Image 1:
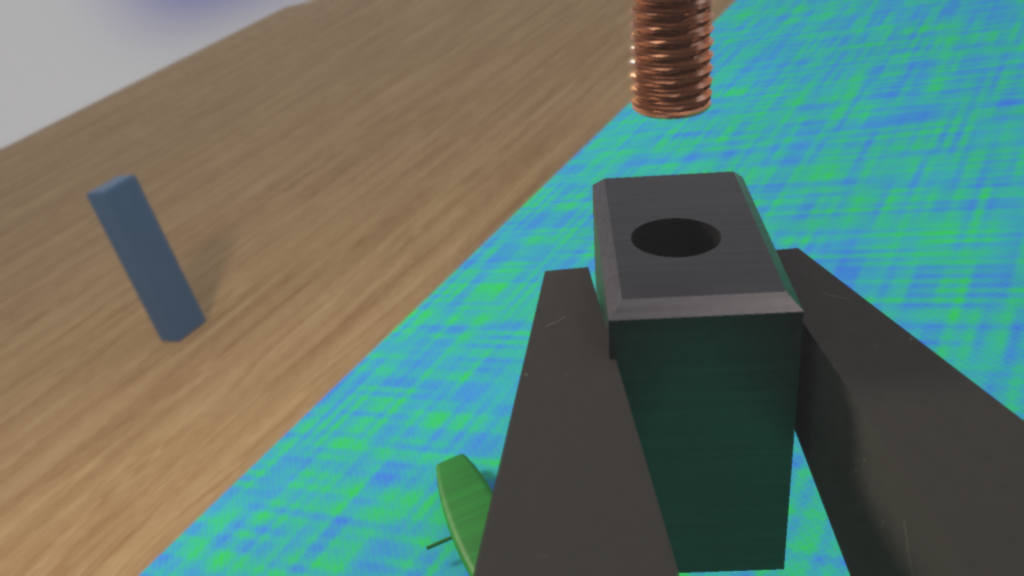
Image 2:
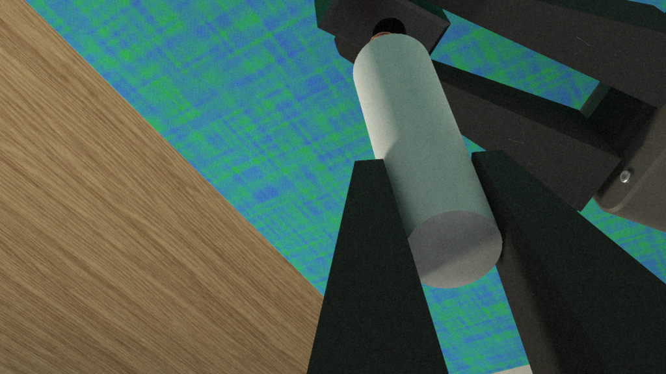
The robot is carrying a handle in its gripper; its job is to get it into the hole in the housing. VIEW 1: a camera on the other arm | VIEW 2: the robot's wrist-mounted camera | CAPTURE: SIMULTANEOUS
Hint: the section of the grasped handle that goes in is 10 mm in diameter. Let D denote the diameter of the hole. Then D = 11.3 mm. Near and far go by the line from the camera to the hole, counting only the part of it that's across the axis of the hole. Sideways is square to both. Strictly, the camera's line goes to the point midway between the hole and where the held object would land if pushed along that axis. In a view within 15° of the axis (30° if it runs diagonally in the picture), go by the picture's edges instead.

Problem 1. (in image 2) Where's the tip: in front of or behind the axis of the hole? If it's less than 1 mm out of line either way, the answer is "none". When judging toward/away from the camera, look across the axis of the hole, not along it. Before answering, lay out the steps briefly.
Image 2: tip at (383, 46), hole at (389, 34)
Image 1: tip at (671, 106), hole at (675, 237)
Let g be the gap along the axis, d the offset away from image 2's camera, and s the offset to the right in image 2
s ≈ -3.0 mm
In image 2 it looks 2.8 mm out along the axis: 0.38 g + 0.93 d + 0.02 s = 2.8
In image 1 it looks 16.0 mm out along the axis: 0.9 g - 0.36 d - 0.24 s = 16.0
Solving: g = 15.7 mm, d = -3.3 mm
Answer: in front

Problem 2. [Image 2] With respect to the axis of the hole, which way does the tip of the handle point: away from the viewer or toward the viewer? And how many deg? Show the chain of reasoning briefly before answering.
If it were straight, the handle would be seen about 23° from end-on
It's seen about 23° from end-on
Its rear end leans 23 - 23 = 0°
Answer: 0°

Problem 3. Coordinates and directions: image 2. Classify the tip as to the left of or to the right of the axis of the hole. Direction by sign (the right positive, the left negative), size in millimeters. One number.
-3.0
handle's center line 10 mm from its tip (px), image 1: (671, 25)
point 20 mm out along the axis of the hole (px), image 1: (676, 82)
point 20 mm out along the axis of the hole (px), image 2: (398, 57)
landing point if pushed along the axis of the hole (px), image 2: (377, 28)
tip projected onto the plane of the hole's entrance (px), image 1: (670, 222)

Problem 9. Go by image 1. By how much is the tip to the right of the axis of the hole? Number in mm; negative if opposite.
-0.7

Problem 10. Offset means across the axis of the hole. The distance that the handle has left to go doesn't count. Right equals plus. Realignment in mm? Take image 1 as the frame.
0.7 mm
